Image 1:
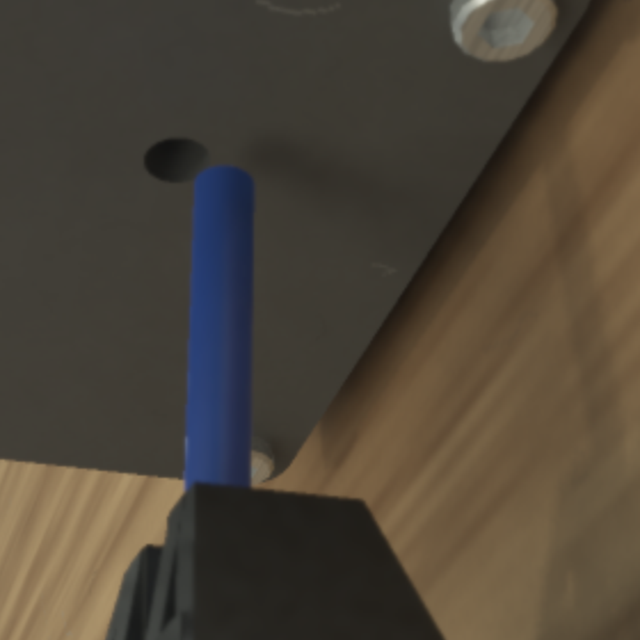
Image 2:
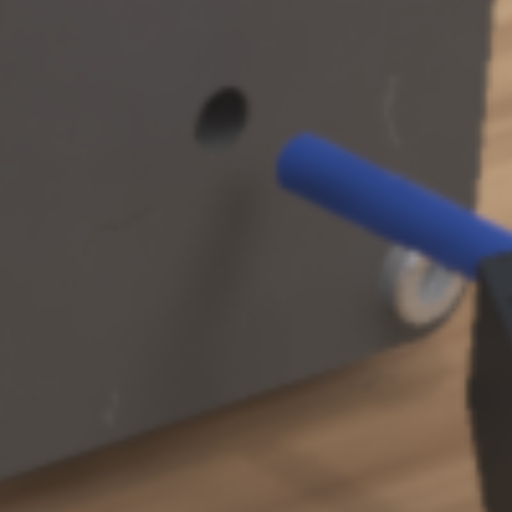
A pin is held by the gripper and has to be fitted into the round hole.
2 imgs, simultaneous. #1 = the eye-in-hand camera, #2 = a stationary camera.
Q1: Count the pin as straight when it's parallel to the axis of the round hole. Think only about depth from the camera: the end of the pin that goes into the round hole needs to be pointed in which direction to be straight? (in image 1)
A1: Away from the camera
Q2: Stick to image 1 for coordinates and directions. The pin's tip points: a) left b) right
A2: b
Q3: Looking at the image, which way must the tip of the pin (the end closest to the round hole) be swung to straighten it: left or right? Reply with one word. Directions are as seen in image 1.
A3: left
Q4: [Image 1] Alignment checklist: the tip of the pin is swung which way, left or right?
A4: right
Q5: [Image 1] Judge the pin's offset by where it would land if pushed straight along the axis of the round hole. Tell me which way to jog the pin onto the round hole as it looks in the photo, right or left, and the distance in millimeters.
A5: Left, 3 millimeters
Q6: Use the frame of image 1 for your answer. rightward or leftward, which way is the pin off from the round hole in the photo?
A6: rightward
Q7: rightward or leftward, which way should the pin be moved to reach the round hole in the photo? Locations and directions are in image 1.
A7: leftward
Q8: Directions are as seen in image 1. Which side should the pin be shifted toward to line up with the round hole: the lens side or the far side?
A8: the far side
